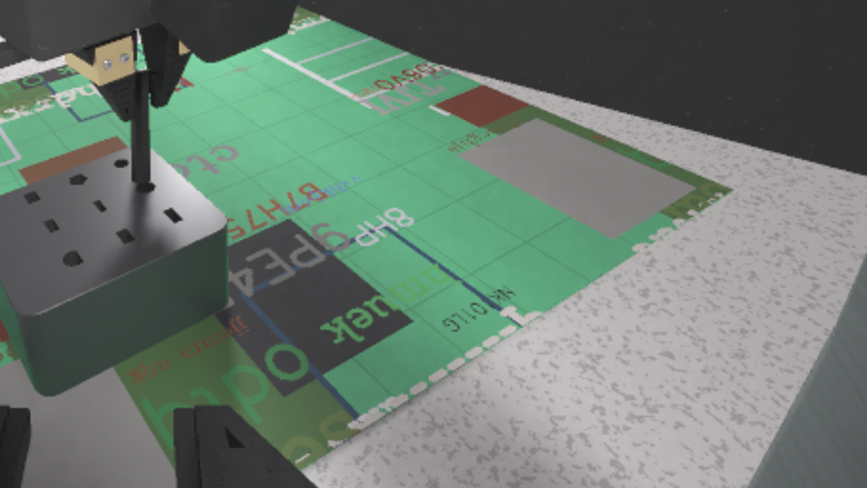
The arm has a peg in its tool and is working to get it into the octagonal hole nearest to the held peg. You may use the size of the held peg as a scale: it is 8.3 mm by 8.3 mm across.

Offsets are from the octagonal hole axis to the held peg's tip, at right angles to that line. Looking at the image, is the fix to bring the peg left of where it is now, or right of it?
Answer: The fix is to bring it right.
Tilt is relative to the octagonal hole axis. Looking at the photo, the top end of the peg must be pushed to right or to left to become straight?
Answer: left
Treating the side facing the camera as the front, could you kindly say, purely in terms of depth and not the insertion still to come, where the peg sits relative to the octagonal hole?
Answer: Behind it
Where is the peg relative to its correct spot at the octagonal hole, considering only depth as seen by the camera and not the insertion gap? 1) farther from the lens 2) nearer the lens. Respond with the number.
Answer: 1
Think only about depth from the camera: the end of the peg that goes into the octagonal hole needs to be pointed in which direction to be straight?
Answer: Away from the camera
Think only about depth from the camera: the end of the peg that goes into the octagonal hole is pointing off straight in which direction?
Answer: Toward the camera
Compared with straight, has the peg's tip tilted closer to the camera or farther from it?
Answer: Closer to the camera.
